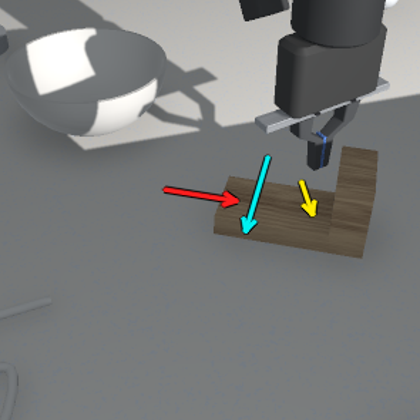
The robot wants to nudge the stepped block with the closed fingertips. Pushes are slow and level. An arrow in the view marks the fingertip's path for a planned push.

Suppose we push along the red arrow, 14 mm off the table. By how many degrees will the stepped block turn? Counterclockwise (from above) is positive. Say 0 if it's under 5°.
0
